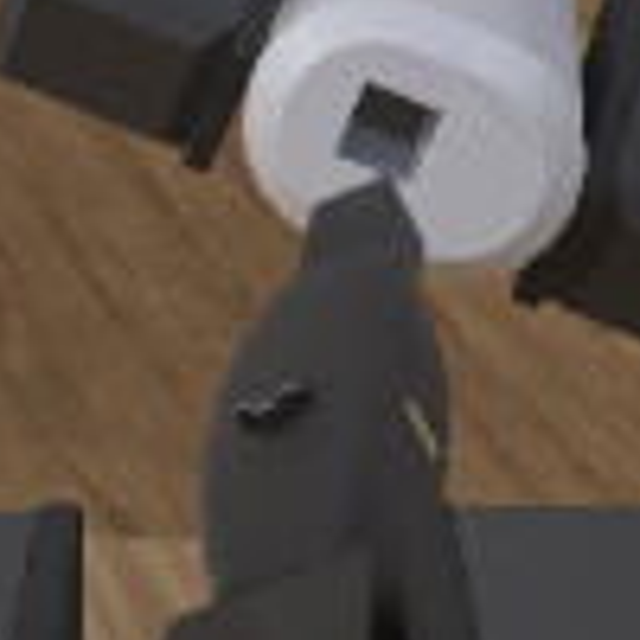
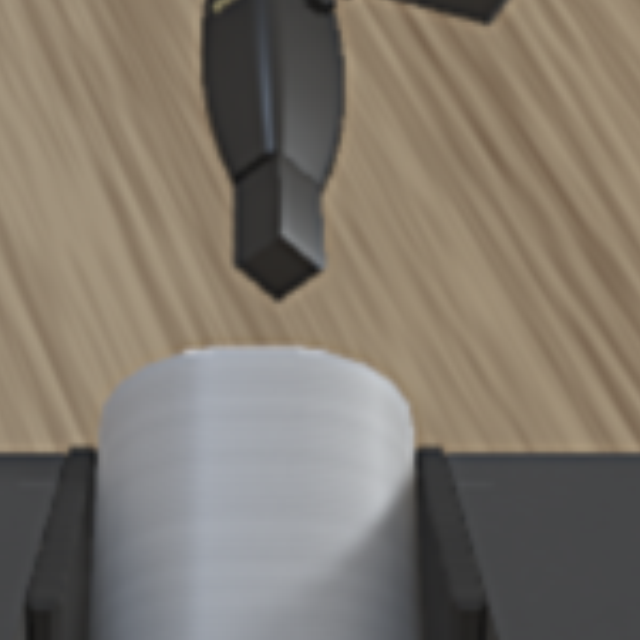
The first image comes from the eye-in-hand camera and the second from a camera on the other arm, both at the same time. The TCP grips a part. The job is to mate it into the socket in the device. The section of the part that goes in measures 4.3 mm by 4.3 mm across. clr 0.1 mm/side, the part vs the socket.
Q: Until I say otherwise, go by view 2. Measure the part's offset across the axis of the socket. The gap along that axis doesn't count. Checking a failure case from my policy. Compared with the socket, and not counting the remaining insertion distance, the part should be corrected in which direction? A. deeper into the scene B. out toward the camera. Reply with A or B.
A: B

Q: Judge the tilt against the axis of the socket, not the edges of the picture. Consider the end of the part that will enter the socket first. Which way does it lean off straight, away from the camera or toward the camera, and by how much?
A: Toward the camera, 8°
